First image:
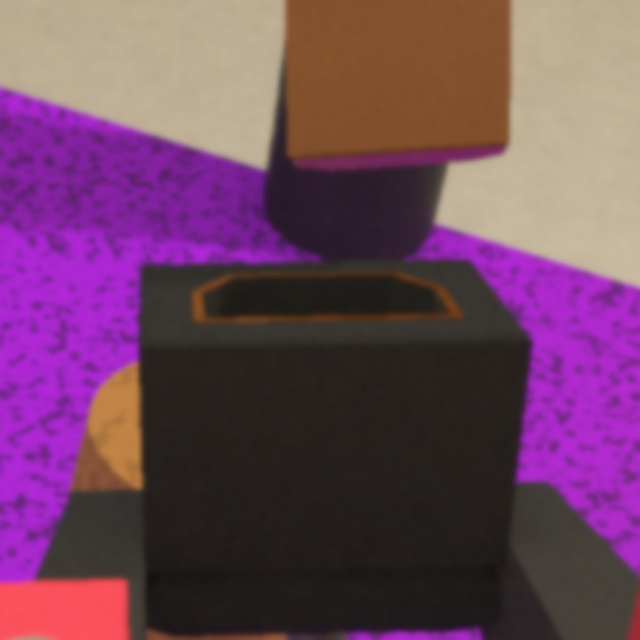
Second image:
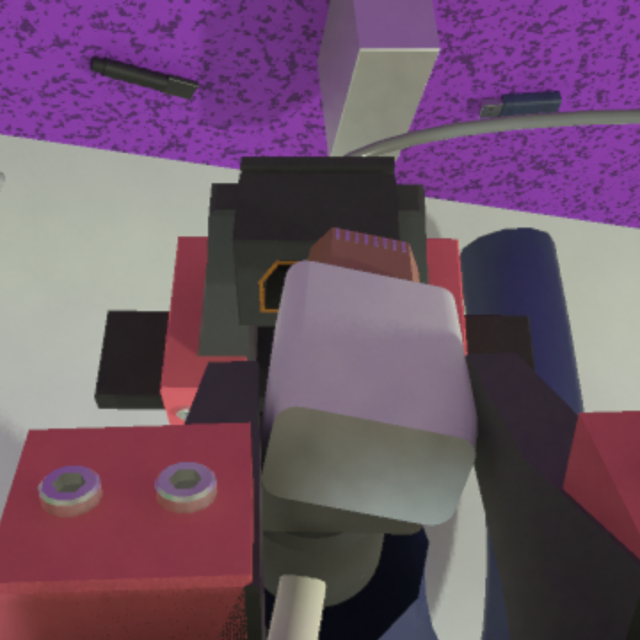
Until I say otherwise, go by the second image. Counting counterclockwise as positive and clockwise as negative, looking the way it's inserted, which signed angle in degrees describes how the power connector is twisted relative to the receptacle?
-11.0°

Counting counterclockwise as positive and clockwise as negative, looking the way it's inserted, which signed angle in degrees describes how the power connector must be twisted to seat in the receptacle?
11.0°

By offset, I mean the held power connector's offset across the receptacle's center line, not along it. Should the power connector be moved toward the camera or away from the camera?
away from the camera

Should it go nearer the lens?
No

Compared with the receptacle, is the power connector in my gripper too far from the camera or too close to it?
It's too close to the camera.

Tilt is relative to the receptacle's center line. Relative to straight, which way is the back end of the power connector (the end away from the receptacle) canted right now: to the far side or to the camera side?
Camera side

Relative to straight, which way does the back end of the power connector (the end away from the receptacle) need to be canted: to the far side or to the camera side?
Far side

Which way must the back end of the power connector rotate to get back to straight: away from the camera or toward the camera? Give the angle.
Away from the camera, 17.5°

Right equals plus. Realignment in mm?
-7.5 mm

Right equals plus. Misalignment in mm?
7.5 mm
